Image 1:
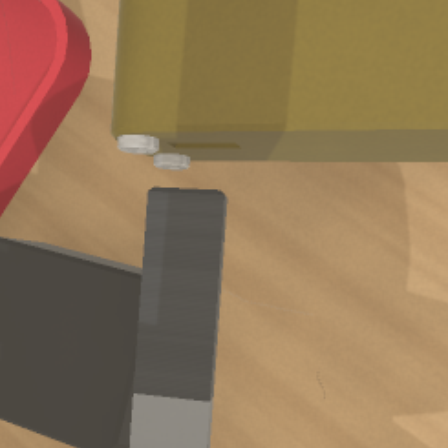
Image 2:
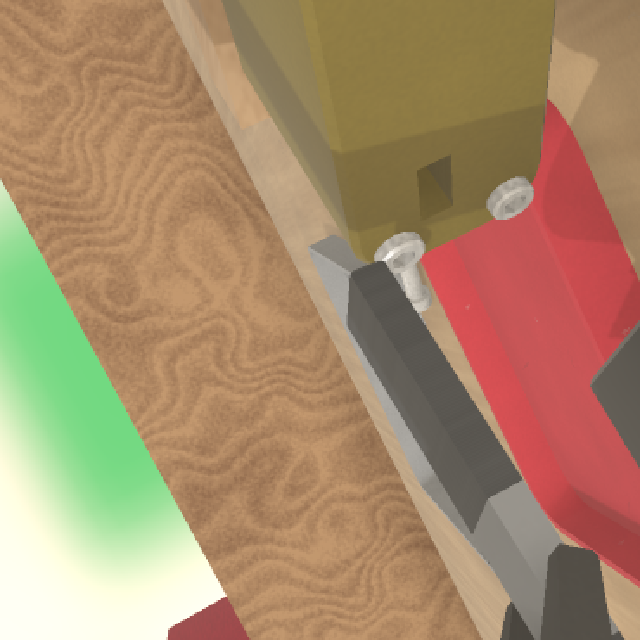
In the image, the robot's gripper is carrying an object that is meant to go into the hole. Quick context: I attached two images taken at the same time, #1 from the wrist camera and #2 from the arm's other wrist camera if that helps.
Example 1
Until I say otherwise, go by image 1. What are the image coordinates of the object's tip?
(188, 189)

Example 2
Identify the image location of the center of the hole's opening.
(204, 145)

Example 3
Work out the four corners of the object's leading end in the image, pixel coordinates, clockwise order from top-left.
(154, 186), (220, 189), (222, 192), (157, 189)

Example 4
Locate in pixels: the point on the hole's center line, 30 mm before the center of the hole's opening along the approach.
(192, 332)

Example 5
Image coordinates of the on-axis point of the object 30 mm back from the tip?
(173, 402)

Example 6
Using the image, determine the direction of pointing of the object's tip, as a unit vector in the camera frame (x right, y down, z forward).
[0.07, -1.00, 0.00]

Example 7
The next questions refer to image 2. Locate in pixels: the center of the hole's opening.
(435, 189)

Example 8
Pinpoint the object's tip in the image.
(361, 289)

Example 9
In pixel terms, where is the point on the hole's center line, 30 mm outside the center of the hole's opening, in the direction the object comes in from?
(569, 388)

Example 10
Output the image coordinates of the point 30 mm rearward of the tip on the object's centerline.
(502, 517)

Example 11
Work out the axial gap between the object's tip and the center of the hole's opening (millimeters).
8.9 mm

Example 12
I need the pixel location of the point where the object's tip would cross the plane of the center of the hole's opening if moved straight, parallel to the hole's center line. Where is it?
(325, 229)

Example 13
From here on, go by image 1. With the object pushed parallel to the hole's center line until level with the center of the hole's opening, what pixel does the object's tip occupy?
(192, 126)

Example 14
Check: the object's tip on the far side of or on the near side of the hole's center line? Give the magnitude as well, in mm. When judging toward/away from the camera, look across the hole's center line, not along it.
near side, 14.3 mm

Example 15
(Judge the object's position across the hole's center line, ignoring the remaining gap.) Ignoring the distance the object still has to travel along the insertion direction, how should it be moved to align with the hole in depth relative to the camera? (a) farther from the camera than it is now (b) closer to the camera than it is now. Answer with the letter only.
a

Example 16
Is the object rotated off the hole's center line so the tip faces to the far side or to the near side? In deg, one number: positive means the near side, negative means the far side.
1

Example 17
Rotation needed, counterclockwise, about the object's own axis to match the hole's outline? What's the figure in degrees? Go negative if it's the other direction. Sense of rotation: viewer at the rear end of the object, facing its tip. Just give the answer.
9

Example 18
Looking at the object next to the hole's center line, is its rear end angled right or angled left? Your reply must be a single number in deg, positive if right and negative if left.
0
